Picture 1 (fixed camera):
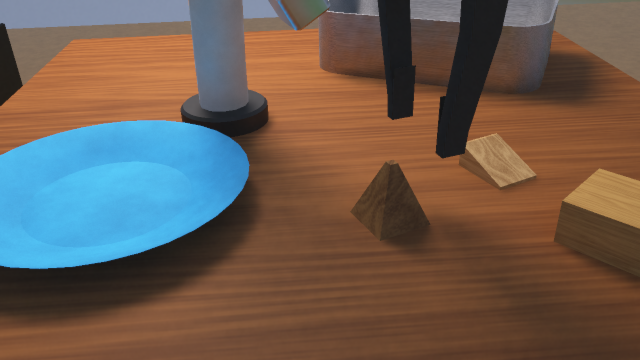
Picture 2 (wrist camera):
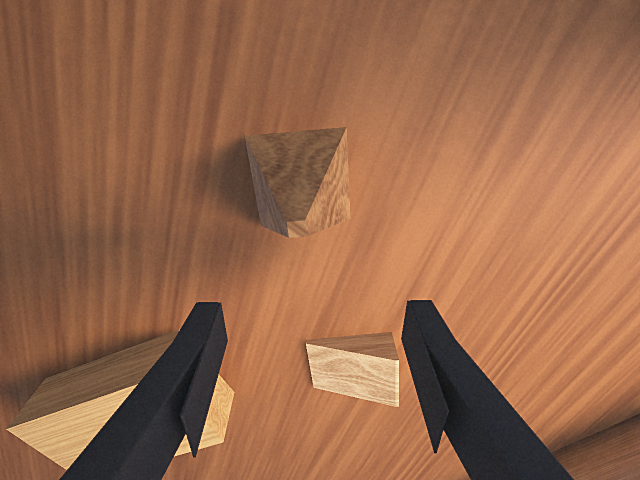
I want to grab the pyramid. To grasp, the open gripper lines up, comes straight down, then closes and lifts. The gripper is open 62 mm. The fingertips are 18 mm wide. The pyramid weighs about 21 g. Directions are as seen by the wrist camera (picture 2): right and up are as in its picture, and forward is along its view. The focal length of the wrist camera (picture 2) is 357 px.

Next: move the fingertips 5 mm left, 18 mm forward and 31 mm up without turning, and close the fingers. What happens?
It's held firmly, and lifts cleanly.
